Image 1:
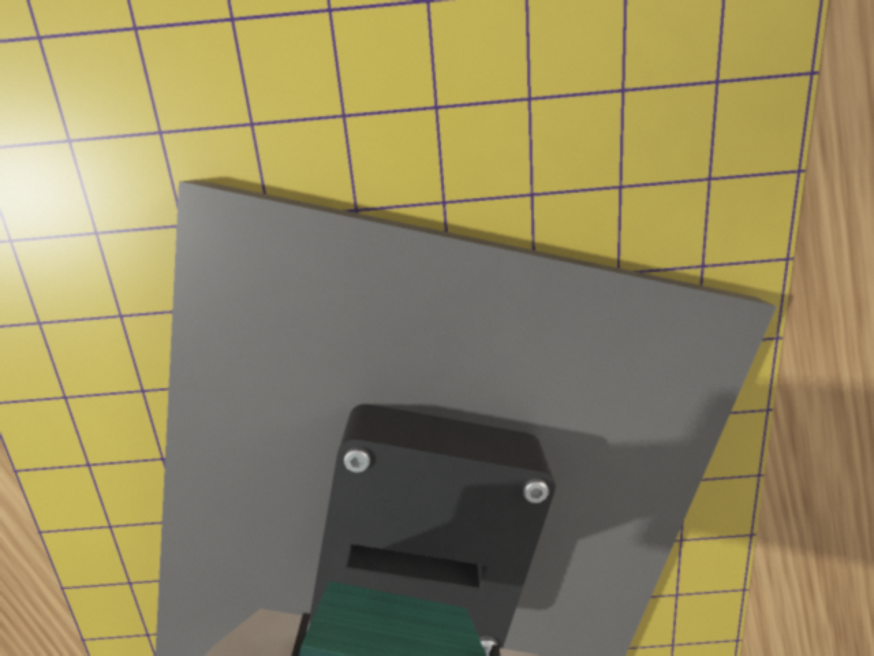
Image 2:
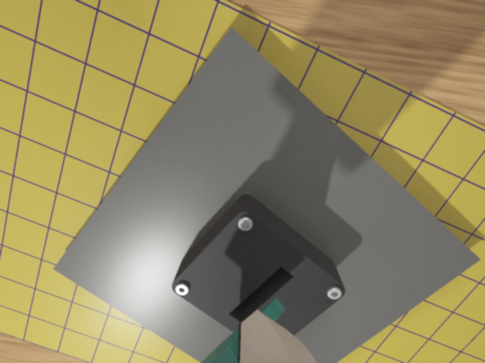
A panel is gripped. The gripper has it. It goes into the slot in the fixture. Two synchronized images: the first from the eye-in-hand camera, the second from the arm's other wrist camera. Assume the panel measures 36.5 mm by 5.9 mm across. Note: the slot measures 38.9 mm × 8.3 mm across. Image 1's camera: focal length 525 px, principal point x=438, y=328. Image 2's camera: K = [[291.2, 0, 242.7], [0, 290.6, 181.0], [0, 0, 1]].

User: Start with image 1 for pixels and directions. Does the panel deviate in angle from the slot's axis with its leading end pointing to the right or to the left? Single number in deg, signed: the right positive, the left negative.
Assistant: -3

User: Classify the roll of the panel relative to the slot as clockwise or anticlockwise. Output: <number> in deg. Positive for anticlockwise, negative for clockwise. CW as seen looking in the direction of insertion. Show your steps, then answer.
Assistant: Across its leading end, its midline runs from x=326, y=592 to x=463, y=619
Matched to the slot, that would run from x=325, y=594 to x=464, y=617
So it's rolled about 1° clockwise
Answer: -1

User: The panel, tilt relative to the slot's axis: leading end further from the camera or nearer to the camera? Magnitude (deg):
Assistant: Further, 31 degrees
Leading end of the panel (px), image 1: x=395, y=606
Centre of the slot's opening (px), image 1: x=417, y=567
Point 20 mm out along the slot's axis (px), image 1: x=414, y=627
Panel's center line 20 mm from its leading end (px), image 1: x=396, y=634
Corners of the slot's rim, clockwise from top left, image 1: x=351, y=545, x=486, y=566, x=479, y=589, x=347, y=568
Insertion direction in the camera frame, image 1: [-0.01, -0.32, 0.95]
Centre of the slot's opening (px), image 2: x=260, y=296
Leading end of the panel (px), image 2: x=253, y=325
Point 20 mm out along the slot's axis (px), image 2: x=261, y=328
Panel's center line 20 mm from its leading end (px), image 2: x=232, y=346
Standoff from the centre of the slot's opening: 14.2 mm
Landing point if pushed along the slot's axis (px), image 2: x=253, y=302
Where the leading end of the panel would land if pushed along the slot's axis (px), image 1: x=398, y=565
